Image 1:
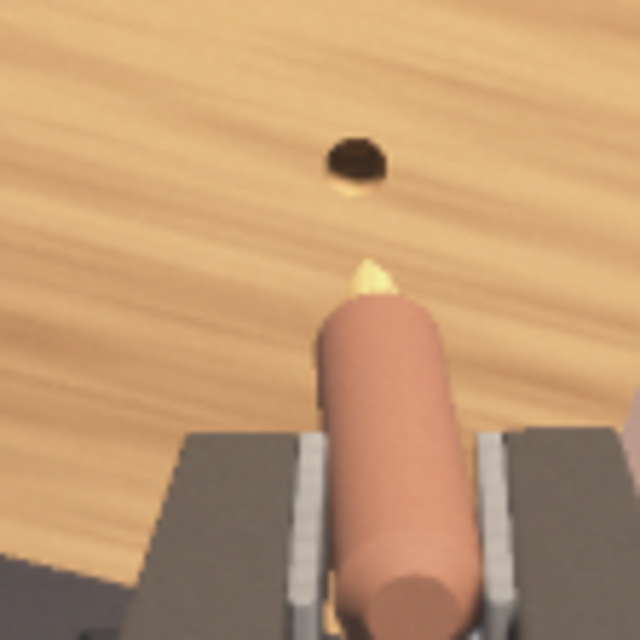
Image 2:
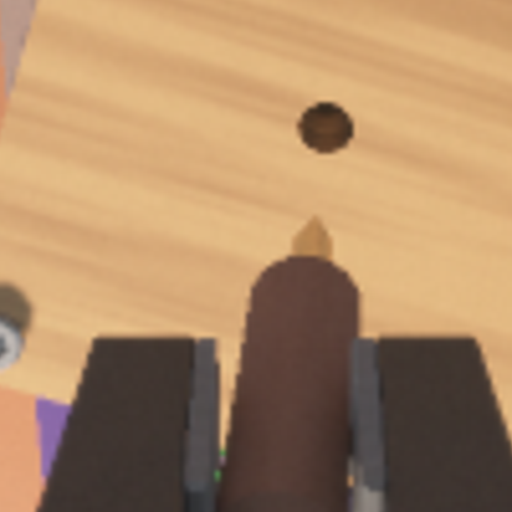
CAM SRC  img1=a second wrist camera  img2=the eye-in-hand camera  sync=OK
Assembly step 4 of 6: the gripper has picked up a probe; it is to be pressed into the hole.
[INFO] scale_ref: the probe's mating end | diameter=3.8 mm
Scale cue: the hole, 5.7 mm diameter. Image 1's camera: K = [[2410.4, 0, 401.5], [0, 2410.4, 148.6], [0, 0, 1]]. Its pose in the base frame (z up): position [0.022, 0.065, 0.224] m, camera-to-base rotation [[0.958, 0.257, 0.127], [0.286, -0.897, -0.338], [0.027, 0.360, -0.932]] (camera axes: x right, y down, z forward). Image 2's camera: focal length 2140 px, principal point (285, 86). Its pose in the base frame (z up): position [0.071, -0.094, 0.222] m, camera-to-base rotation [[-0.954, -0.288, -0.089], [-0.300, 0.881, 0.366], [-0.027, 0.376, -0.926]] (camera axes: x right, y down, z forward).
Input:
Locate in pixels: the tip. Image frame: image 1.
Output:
(367, 263)

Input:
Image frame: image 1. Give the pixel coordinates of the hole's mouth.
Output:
(355, 167)

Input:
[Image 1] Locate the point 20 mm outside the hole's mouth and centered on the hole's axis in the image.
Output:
(358, 255)

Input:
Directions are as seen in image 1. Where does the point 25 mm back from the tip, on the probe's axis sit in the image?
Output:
(384, 398)

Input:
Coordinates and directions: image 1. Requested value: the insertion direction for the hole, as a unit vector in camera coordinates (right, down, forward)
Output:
[-0.03, -0.36, 0.93]

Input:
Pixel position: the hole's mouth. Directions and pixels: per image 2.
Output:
(325, 128)

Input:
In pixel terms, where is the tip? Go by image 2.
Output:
(315, 218)

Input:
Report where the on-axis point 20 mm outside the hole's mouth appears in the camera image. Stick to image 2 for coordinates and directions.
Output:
(323, 212)

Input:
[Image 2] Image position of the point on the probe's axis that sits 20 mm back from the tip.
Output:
(303, 323)

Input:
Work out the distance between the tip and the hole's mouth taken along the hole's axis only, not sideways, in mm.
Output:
21.5

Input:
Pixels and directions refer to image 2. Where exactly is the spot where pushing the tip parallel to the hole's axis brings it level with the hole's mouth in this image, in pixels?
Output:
(318, 127)

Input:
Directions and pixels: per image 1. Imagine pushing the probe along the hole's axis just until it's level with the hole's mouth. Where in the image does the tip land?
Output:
(364, 167)

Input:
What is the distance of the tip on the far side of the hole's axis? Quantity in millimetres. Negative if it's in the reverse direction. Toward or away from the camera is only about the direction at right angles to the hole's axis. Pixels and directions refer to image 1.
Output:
0.0

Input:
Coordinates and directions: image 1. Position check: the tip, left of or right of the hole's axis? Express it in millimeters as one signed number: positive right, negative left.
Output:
0.7

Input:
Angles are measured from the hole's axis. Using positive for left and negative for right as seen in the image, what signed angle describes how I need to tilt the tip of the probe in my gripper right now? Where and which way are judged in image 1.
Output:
-2°

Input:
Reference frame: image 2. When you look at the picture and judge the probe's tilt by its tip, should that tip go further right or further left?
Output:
The tip should go further left.
